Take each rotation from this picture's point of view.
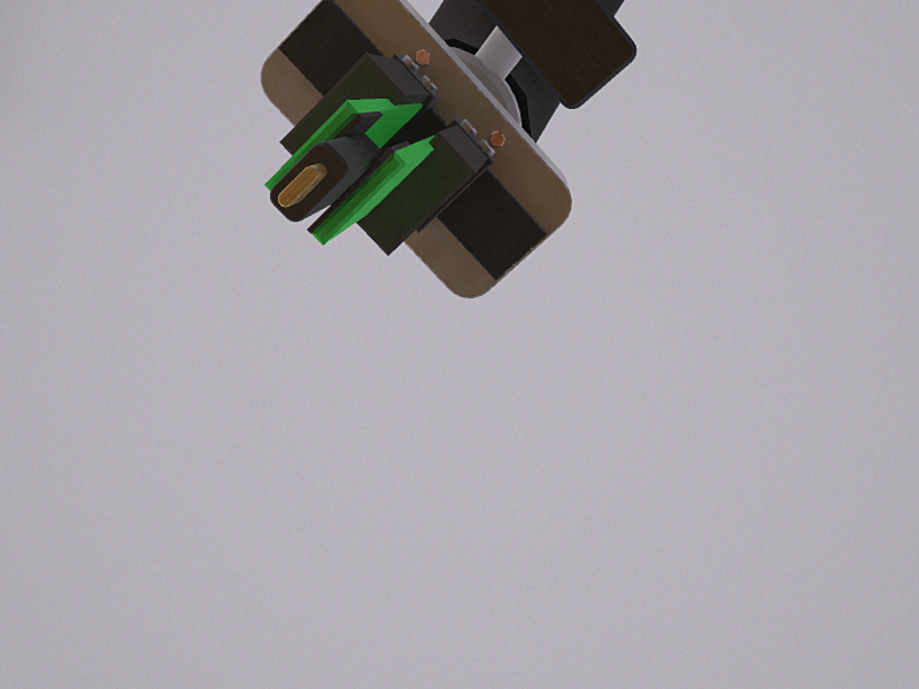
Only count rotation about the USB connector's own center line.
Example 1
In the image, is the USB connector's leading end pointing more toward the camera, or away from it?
toward

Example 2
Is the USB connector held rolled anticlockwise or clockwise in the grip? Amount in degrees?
0°
